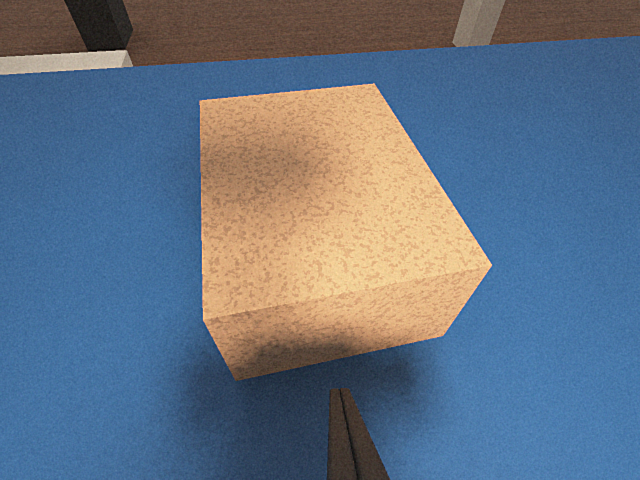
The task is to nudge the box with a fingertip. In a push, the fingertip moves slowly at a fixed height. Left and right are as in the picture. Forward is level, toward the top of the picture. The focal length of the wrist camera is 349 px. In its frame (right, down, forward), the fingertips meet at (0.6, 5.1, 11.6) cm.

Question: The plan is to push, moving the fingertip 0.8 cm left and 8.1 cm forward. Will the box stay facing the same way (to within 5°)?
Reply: Yes

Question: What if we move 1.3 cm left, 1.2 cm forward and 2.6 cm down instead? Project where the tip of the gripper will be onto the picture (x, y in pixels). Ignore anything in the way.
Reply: (304, 379)

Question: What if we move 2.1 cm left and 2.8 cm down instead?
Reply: (282, 413)
